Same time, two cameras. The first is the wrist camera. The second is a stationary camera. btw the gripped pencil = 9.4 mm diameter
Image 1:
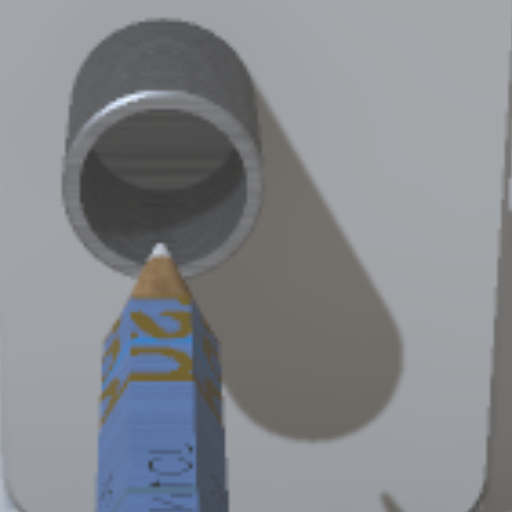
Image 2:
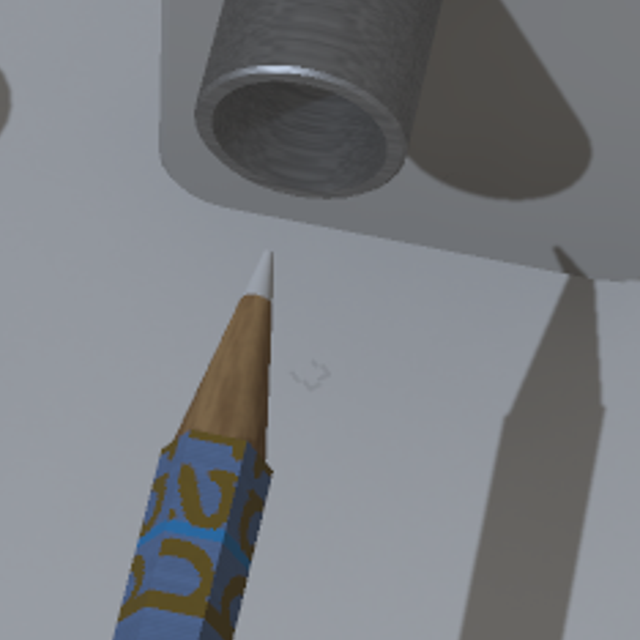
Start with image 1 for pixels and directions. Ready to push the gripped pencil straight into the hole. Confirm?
Yes. It's lined up and straight, so push it straight in.
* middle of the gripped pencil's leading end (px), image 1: (160, 248)
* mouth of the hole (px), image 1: (163, 189)
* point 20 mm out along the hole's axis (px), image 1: (163, 269)
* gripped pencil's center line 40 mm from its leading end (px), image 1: (161, 446)
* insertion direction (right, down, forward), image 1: [0.00, -0.43, 0.90]
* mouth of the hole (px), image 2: (299, 137)
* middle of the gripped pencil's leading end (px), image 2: (268, 253)
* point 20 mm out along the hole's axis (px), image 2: (250, 328)
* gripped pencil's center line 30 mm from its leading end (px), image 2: (193, 557)
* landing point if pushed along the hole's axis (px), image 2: (295, 145)
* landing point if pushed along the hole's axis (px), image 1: (160, 203)

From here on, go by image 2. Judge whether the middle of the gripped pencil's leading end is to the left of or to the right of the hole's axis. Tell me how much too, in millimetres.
left, 0.1 mm
